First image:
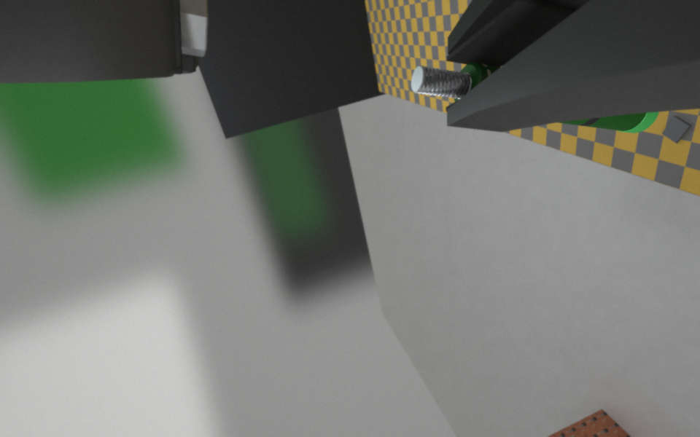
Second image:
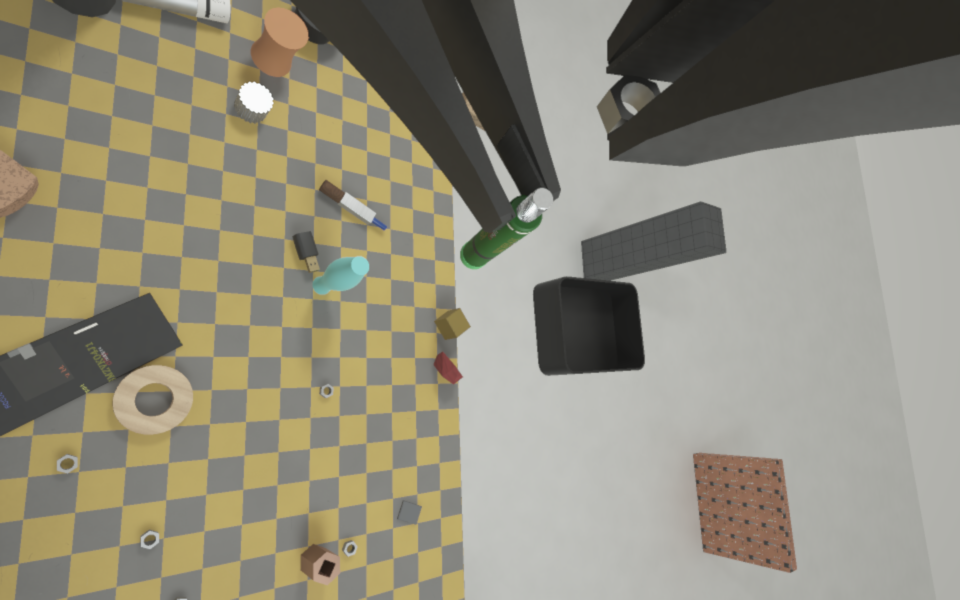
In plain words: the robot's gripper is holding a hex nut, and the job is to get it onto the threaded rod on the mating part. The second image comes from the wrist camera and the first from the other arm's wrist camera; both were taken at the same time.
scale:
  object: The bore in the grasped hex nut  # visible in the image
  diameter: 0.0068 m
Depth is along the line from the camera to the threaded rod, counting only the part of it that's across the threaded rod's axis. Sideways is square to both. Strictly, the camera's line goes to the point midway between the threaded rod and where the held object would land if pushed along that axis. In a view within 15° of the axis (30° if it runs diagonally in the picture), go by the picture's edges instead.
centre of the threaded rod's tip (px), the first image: (416, 79)
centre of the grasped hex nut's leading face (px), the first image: (205, 26)
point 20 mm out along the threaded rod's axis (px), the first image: (330, 65)
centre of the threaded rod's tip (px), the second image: (543, 198)
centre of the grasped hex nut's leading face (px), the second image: (623, 118)
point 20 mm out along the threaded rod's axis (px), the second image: (578, 169)
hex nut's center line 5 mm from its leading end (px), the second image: (639, 100)
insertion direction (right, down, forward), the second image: [-0.28, 0.13, 0.95]
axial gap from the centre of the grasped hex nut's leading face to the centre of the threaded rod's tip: 45 mm
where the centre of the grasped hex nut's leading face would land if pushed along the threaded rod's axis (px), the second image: (531, 198)
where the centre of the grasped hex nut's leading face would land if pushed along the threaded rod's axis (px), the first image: (419, 62)
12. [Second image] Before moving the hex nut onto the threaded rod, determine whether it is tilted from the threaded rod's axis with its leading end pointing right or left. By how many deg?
right, 1 degree
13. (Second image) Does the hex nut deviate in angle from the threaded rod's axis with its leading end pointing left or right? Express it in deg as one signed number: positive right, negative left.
1
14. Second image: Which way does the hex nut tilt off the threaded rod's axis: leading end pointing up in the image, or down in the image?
down
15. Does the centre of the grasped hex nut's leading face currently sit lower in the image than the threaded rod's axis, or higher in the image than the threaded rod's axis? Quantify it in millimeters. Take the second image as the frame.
0 mm
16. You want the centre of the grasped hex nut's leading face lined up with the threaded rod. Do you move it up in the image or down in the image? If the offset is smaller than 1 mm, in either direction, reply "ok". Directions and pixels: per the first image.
down
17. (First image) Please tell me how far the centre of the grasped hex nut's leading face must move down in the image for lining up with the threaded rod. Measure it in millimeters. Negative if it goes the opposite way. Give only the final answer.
3
